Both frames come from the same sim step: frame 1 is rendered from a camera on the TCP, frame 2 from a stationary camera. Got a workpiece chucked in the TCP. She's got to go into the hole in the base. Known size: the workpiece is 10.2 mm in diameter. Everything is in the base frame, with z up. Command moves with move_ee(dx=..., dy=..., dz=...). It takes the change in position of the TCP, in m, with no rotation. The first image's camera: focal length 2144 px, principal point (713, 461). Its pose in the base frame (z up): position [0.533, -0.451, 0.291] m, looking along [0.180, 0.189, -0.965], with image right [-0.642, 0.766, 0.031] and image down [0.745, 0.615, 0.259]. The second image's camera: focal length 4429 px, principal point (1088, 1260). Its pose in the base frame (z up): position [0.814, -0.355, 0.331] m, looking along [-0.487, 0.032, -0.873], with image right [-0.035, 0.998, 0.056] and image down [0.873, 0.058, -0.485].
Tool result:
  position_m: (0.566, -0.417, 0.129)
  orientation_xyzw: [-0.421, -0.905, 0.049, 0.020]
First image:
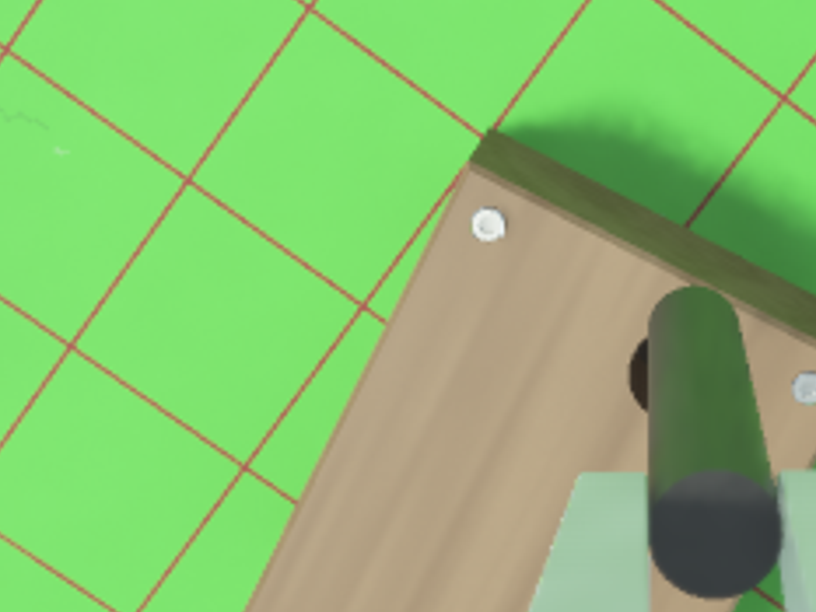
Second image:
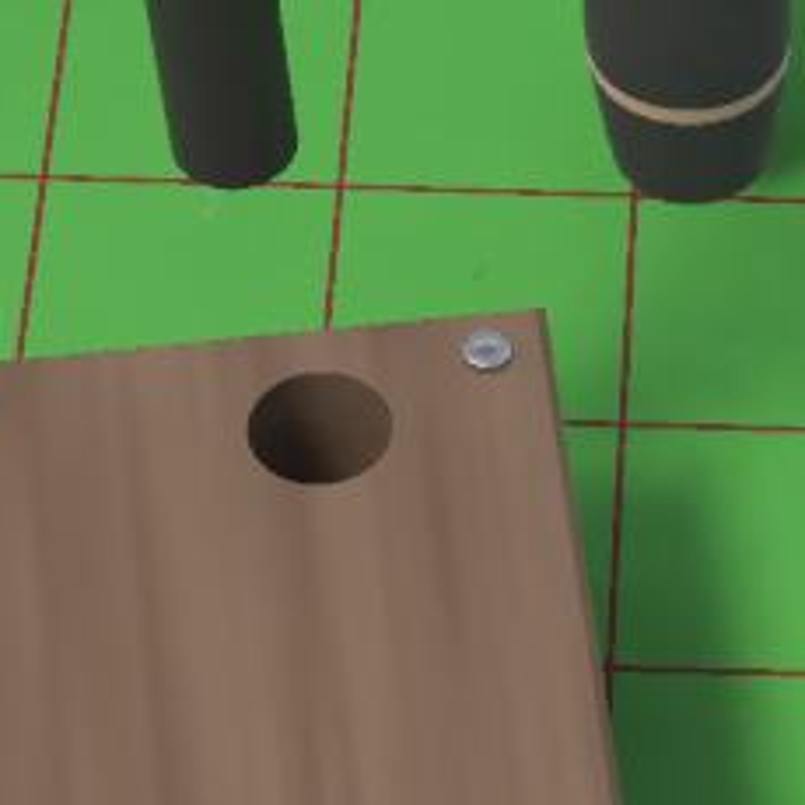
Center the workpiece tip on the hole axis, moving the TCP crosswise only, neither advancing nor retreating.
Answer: move_ee(dx=0.009, dy=0.006, dz=0.000)

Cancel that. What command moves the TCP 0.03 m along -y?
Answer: move_ee(dx=0.000, dy=-0.030, dz=0.000)
